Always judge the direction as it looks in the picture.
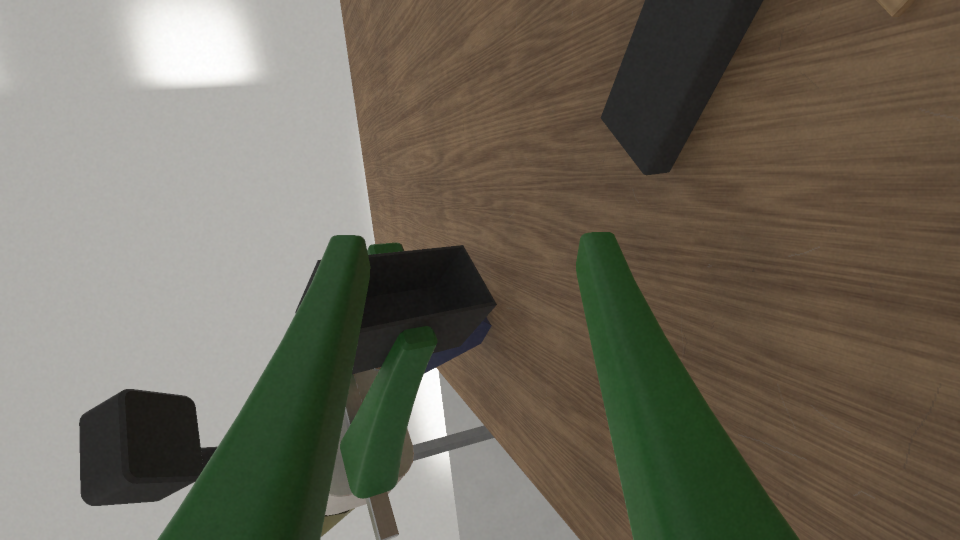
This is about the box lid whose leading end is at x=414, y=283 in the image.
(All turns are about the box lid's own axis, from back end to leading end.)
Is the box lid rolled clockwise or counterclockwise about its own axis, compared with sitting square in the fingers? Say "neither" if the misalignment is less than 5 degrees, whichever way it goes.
counterclockwise

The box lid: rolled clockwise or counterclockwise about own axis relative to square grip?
counterclockwise
